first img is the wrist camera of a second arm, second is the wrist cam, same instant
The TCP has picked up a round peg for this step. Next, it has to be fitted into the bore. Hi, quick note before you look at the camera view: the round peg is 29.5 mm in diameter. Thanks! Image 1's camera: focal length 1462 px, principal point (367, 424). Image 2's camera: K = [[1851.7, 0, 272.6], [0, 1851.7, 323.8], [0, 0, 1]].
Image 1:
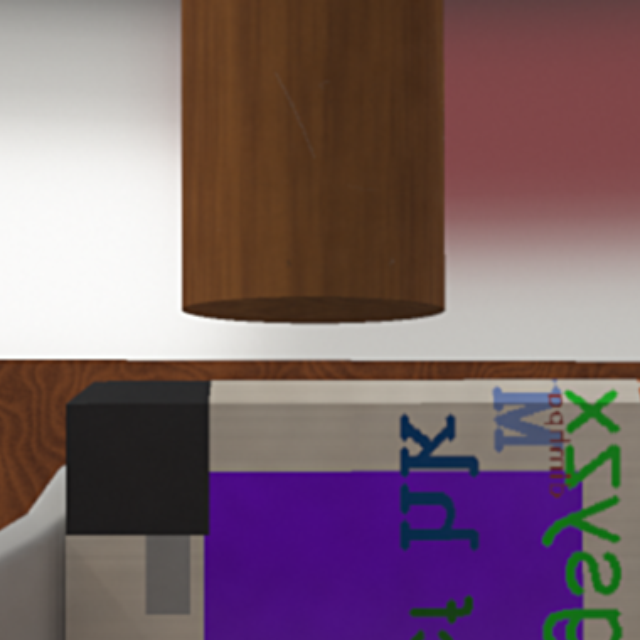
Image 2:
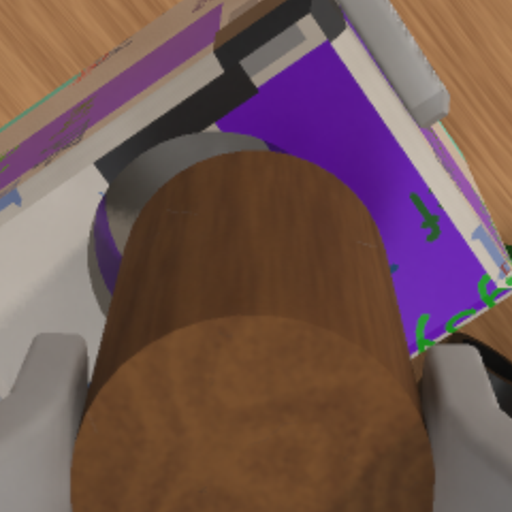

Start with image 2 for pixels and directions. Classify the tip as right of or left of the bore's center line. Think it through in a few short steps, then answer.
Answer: Tip at (254, 281), bore at (217, 258)
Gap along the axis ≈ 8.9 mm
Pushed straight in, it lands at (255, 258)
Its miss has a component of 38.1 px right
Scale that way ≈ 8.73 px/mm
Offset = 38.1 / 8.73 = 4.4 mm
So: right
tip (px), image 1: (313, 311)
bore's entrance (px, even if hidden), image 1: (345, 389)
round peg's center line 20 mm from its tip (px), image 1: (313, 133)
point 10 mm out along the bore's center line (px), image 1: (345, 298)
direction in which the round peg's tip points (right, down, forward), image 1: [0.00, 1.00, -0.03]
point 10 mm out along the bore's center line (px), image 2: (215, 284)
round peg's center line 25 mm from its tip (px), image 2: (254, 356)
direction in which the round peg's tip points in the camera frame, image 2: [-0.01, -0.31, 0.95]
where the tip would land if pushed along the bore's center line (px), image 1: (313, 390)
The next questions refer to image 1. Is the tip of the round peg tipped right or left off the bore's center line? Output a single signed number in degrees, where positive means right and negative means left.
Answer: 0
